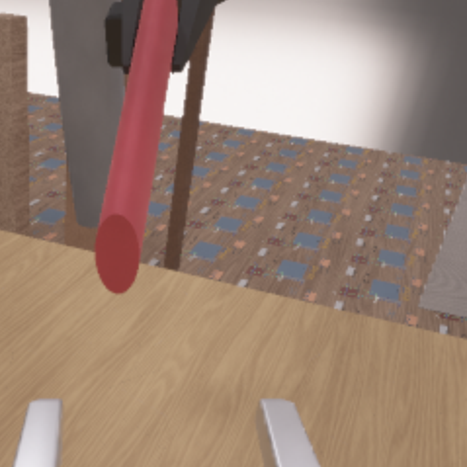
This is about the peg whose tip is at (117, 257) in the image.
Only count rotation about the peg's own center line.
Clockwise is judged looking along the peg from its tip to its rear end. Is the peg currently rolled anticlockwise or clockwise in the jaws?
Clockwise
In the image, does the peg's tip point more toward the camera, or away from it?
Toward
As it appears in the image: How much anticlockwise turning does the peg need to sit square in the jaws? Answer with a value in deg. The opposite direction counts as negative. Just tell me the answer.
6
